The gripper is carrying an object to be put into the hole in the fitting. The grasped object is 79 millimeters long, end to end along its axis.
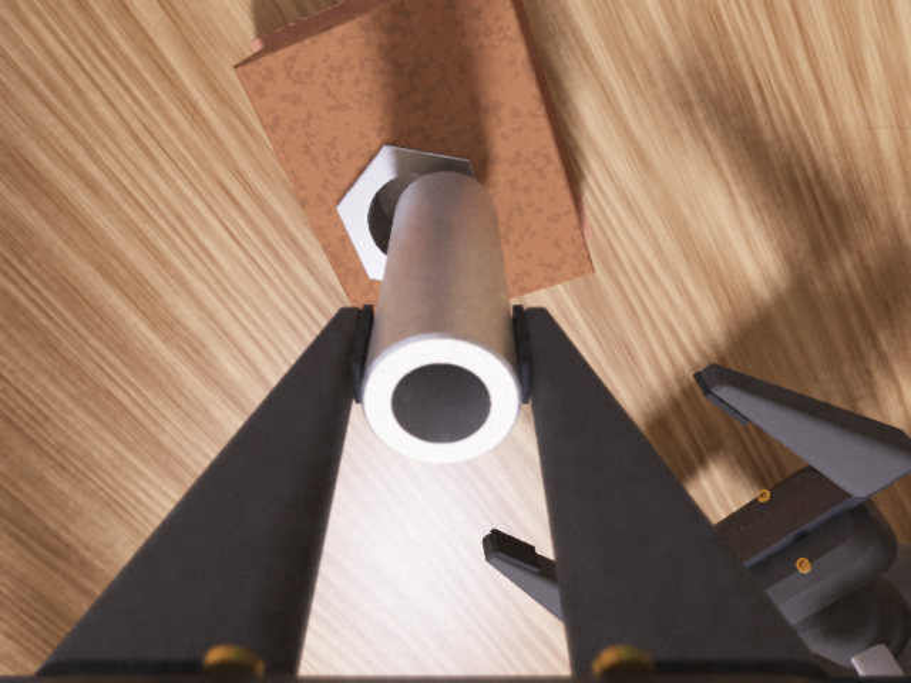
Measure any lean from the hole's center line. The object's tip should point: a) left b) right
b
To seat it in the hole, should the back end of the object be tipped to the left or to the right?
left
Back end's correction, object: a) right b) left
b
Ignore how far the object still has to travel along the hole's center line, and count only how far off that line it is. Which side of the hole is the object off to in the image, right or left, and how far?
Right, 7.6 mm
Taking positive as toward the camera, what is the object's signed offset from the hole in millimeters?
+5.7 mm
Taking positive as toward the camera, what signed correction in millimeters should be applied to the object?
-5.7 mm
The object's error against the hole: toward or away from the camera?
Toward
